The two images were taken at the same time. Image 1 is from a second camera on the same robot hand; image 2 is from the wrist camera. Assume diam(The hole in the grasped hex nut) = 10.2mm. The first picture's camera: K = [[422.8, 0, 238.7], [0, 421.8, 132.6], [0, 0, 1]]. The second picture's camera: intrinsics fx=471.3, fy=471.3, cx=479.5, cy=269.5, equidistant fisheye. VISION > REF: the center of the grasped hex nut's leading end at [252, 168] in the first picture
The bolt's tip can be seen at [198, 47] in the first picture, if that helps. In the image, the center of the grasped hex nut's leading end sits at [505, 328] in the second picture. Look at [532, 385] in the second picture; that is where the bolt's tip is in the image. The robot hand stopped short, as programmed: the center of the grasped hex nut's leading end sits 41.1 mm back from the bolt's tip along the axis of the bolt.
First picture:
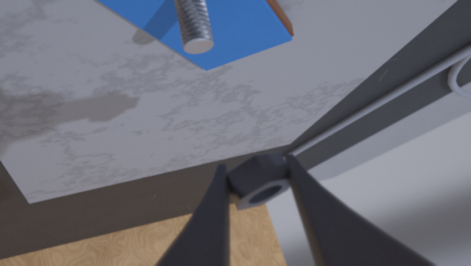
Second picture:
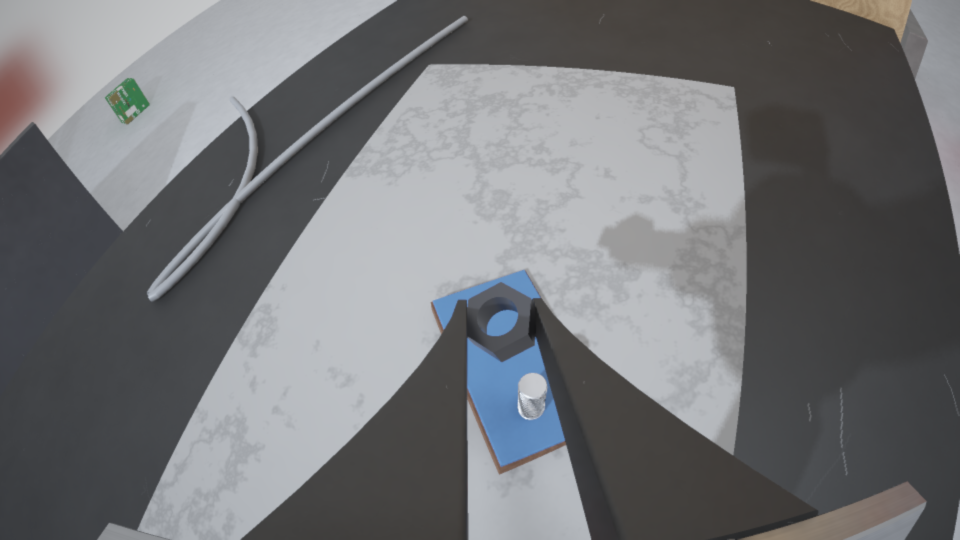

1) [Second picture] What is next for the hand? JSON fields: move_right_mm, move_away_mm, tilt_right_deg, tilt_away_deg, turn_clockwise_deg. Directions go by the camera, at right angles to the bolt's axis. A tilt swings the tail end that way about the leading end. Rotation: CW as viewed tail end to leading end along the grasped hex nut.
{"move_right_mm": 8.2, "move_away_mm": 3.9, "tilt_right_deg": 13, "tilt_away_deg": 12, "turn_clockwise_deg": 0}
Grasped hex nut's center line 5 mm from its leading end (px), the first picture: [259, 183]
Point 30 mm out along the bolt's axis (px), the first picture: [216, 139]
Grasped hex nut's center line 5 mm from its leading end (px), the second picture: [500, 321]
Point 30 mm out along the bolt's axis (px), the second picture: [536, 338]
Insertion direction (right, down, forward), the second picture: [0.06, 0.64, 0.77]
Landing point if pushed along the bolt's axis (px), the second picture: [507, 395]
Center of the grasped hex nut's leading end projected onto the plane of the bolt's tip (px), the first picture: [224, 37]
